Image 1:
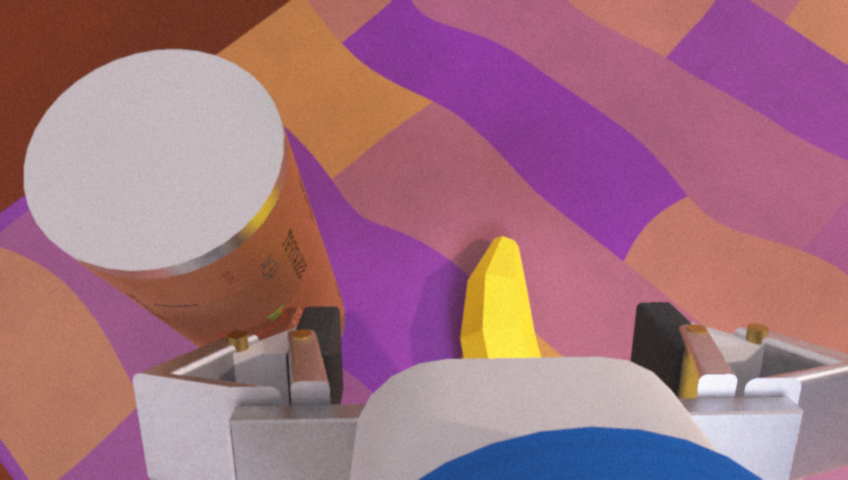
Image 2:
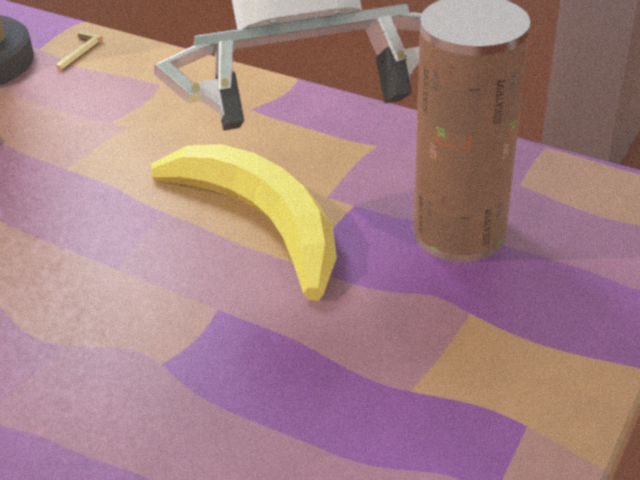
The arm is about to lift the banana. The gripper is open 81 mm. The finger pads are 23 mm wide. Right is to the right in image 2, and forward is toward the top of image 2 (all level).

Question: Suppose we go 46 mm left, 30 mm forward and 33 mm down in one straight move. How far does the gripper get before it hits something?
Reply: All the way
